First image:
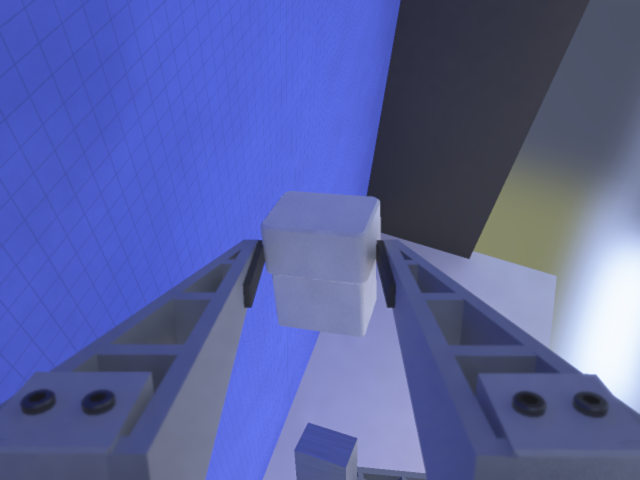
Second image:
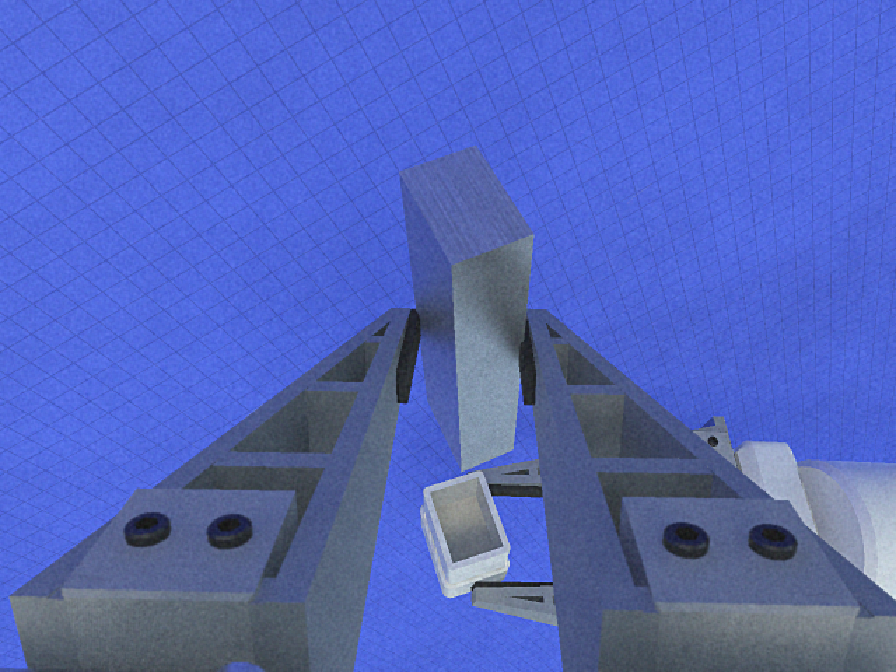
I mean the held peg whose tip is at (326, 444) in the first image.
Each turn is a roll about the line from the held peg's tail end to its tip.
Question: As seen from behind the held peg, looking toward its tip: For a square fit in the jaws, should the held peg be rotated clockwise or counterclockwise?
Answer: clockwise
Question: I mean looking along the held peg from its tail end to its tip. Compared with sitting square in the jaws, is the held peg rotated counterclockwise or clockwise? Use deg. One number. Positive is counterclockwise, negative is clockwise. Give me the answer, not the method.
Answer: 26
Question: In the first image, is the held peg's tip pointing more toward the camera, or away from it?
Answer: toward
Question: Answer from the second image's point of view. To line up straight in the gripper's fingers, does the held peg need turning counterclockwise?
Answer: no
